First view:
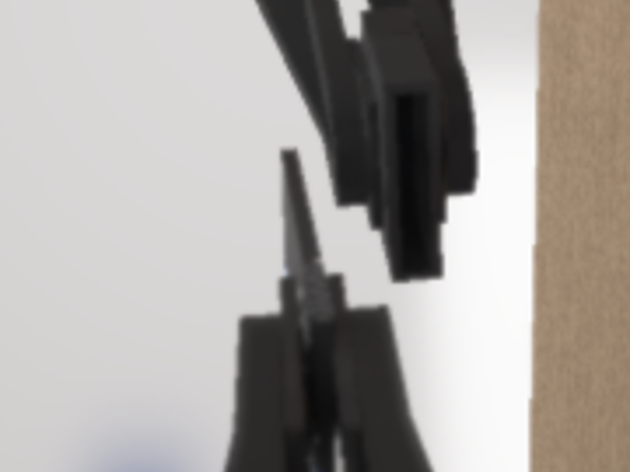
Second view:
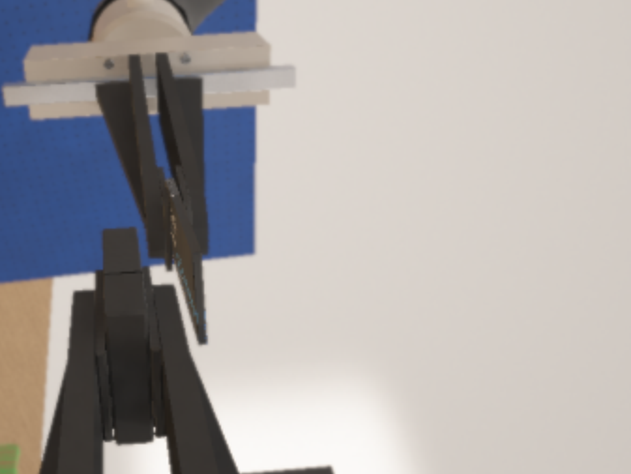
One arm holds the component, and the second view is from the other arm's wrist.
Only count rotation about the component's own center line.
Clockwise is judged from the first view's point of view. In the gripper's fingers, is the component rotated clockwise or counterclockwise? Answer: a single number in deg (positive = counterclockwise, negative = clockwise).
-3

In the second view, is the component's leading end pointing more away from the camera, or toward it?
toward

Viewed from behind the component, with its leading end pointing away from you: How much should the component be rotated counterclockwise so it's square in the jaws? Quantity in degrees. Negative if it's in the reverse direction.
3
